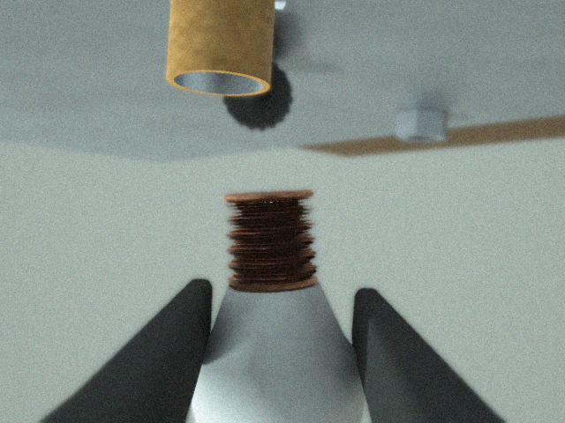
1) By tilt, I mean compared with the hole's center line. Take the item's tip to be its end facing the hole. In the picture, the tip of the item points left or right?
left
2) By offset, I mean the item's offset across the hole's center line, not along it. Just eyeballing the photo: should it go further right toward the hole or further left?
It should go further left.
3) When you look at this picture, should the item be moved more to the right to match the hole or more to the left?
left
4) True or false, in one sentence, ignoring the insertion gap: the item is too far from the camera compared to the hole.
False, it is not too far from the camera.
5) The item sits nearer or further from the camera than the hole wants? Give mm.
Nearer, 12.4 mm.
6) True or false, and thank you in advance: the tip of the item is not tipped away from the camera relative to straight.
True
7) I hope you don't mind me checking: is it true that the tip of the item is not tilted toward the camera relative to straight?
No
